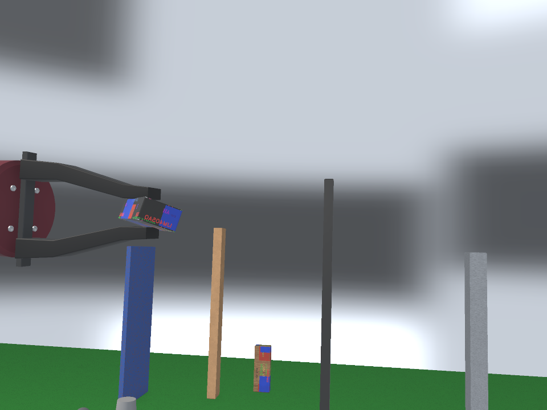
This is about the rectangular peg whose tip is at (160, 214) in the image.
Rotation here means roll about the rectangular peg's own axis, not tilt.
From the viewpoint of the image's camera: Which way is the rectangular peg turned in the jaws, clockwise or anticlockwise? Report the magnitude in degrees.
Clockwise, 17°
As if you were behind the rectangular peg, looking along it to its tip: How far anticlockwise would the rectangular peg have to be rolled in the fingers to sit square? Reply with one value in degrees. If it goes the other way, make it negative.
-17
